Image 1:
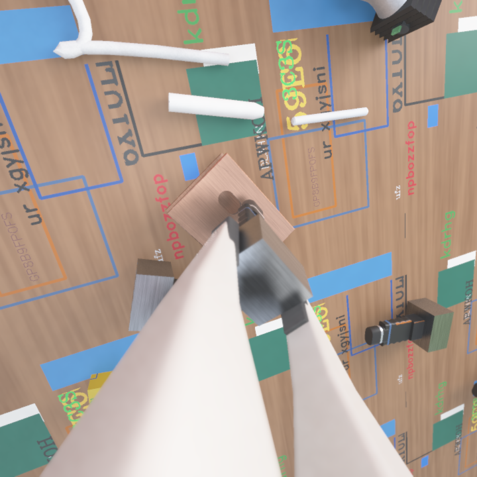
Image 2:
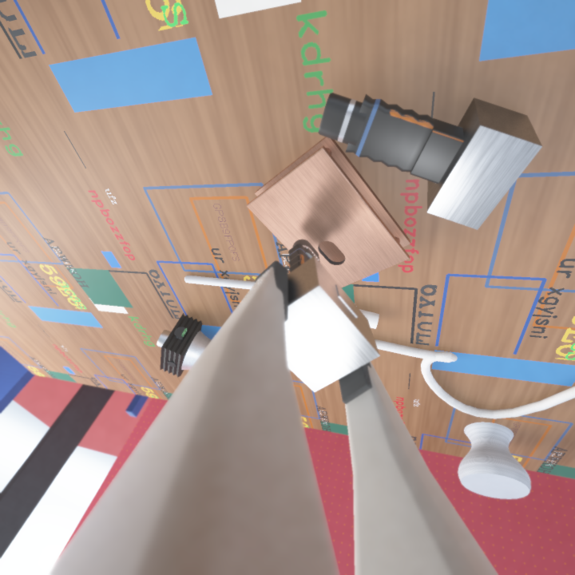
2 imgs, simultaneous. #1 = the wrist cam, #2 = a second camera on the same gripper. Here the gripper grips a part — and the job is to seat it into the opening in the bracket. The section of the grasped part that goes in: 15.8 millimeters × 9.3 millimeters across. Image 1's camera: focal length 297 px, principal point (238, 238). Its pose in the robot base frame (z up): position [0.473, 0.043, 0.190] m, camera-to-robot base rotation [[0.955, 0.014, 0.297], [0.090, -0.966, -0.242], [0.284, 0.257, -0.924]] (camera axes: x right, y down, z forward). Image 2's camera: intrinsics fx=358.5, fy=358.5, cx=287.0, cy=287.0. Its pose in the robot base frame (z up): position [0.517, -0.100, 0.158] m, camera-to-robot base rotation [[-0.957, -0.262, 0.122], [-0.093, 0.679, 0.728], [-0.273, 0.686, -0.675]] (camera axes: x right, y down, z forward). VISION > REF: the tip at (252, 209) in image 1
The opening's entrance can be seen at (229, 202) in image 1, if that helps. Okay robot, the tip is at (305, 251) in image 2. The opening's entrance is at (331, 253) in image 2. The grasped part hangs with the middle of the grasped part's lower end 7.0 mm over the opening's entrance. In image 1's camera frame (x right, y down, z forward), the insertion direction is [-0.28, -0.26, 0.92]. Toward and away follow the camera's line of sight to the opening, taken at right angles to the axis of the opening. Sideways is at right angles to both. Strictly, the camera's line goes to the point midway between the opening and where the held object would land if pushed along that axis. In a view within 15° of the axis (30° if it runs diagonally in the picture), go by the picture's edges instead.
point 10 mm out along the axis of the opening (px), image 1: (234, 205)
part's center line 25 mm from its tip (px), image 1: (254, 230)
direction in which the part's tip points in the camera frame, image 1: [-0.01, -0.51, 0.86]
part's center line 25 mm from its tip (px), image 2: (308, 276)
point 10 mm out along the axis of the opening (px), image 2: (327, 266)
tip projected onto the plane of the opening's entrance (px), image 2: (309, 243)
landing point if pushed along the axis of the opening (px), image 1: (248, 208)
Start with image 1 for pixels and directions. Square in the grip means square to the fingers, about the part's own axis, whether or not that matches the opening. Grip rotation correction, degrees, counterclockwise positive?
+6°
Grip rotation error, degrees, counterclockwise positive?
-6°
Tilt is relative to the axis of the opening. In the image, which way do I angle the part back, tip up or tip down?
Tip down
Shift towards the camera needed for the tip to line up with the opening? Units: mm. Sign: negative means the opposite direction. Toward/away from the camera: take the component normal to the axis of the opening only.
12.4
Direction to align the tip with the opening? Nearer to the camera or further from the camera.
nearer
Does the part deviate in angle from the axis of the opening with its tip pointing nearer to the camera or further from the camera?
further
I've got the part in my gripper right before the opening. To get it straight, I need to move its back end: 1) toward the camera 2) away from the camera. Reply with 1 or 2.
2
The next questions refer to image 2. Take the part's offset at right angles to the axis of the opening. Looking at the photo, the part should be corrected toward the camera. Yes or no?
No
